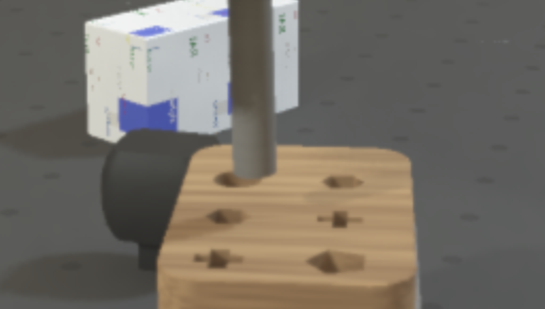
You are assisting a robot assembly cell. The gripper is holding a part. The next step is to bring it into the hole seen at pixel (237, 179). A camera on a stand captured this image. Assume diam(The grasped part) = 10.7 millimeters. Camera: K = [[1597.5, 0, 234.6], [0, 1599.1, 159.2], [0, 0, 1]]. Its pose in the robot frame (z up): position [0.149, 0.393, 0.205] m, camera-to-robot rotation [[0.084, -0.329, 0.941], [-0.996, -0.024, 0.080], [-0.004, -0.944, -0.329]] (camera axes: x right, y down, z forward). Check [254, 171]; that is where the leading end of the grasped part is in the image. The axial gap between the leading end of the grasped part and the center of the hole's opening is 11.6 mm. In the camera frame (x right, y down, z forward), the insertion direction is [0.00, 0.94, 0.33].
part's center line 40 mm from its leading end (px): [250, 12]
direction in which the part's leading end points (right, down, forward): [0.03, 0.93, 0.36]
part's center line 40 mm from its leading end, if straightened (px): [254, 10]
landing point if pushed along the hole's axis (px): [254, 215]
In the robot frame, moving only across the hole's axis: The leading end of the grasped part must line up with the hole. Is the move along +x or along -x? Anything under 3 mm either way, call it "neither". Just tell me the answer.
+x
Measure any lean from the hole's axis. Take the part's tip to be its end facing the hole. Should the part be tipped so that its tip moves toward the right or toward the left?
Its tip should move toward the left.
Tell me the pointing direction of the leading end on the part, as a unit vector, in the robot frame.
[0.03, -0.02, -1.00]
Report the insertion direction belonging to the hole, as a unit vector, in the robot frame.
[0.00, 0.00, -1.00]
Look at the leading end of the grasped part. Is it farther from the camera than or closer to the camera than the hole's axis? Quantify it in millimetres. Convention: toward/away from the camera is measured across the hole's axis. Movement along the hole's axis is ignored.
closer, 26.1 mm
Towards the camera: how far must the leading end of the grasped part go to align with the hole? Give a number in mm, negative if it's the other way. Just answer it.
-26.1
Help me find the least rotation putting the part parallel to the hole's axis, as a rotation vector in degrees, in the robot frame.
[1, 2, 0]
